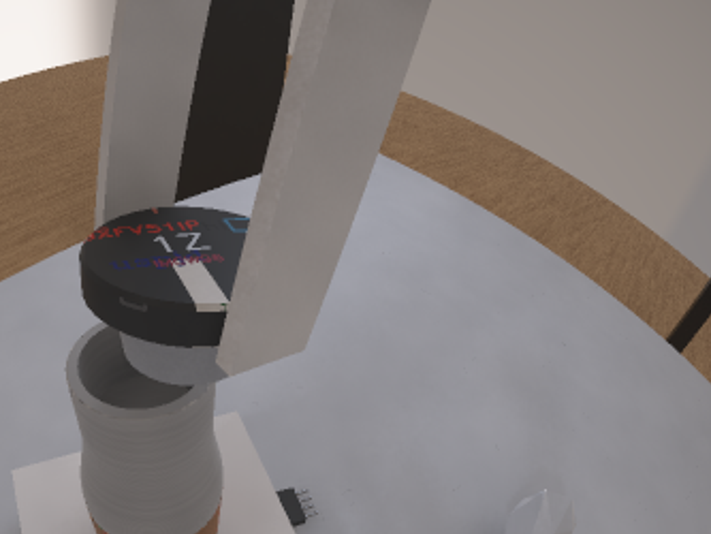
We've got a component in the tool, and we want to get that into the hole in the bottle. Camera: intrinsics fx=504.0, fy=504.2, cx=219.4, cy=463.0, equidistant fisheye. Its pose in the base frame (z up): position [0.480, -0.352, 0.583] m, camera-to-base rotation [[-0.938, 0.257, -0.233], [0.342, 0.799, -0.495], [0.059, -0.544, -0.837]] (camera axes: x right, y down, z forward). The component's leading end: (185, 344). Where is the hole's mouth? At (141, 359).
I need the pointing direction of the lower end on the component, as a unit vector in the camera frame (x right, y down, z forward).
[-0.10, 0.63, 0.77]
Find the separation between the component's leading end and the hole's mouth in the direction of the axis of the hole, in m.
0.0129
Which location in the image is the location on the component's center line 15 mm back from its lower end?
(189, 289)
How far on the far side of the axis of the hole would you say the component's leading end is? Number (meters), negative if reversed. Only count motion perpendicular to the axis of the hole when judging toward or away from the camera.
-0.0084
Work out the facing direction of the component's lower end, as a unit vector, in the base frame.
[0.08, 0.09, -0.99]
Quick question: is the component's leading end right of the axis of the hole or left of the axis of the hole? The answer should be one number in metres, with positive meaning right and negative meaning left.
0.0113
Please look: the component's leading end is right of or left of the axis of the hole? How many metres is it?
0.0113 m right
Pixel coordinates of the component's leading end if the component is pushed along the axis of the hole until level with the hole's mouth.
(185, 380)
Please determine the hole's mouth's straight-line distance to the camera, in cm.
13.4 cm
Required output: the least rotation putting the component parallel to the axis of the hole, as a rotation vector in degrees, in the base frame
[-5, 4, 0]
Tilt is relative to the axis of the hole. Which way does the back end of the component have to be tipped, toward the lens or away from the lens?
Toward the lens
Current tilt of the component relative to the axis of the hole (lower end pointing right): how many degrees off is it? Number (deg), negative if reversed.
-3
